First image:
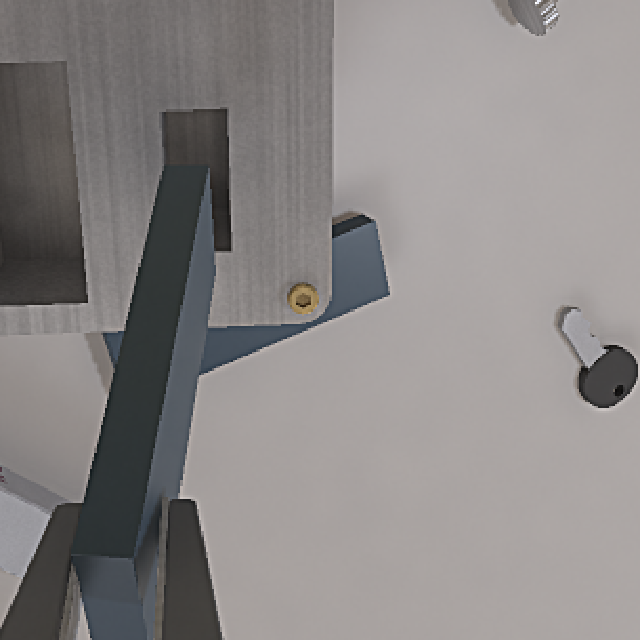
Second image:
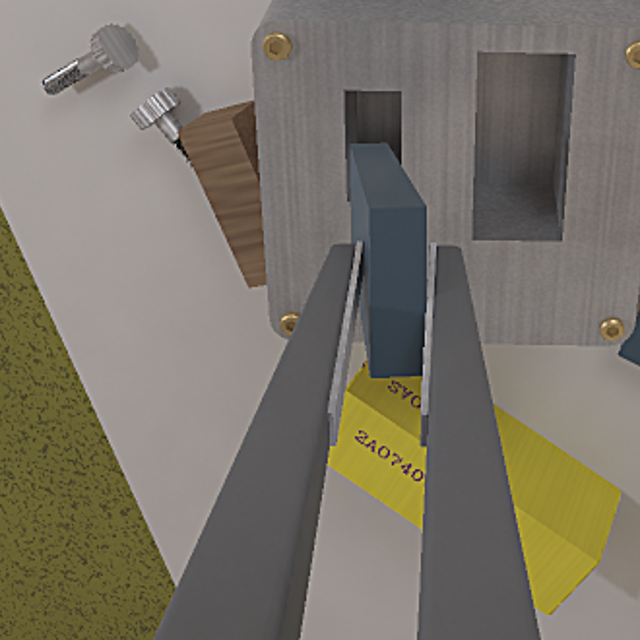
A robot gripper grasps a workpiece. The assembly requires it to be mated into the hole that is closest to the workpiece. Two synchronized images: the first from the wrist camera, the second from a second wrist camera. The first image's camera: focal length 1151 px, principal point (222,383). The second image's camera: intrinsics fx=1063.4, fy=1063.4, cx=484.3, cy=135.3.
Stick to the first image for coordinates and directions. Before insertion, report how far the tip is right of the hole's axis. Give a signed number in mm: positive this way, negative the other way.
-0.9

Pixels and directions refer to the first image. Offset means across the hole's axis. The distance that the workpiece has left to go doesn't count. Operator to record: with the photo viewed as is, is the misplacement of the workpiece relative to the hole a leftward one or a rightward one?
Leftward

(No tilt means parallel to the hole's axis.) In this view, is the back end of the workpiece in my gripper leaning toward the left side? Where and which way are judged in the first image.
Yes

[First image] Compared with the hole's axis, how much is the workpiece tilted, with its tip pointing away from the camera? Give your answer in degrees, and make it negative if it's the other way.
-20

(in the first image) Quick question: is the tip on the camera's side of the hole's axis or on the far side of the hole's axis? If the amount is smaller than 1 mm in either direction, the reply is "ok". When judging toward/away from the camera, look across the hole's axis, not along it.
ok

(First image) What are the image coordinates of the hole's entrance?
(196,183)

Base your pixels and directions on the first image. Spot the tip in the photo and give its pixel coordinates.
(190,220)

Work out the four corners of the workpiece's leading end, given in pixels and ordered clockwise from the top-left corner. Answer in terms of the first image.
(163,164), (208,165), (216,272), (174,271)

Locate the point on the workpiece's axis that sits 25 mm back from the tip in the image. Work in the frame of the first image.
(170,322)

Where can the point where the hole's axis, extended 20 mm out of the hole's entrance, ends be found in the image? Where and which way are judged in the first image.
(196,215)

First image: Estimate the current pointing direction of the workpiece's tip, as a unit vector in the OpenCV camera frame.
[0.10, -0.71, 0.70]

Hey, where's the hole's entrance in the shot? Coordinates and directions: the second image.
(373,147)

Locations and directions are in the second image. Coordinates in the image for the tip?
(369,198)

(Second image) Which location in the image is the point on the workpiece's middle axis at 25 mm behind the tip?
(376,221)

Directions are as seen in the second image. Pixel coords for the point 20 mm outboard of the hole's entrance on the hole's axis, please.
(365,192)

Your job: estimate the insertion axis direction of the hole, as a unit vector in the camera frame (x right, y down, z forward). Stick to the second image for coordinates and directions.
[-0.02, -0.43, 0.90]

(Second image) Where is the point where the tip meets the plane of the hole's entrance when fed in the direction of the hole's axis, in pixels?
(377,147)

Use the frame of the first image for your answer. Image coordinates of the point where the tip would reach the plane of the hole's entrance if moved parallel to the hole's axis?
(191,183)
